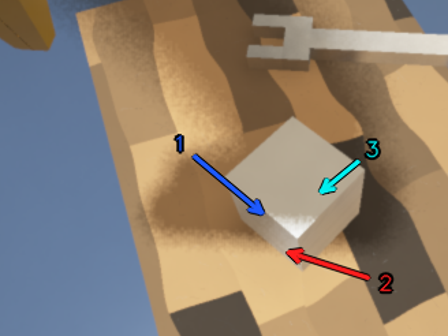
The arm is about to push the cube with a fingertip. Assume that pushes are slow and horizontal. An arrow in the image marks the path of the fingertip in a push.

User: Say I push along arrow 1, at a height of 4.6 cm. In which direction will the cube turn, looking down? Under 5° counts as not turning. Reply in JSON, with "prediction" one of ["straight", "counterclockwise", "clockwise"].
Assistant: {"prediction": "counterclockwise"}
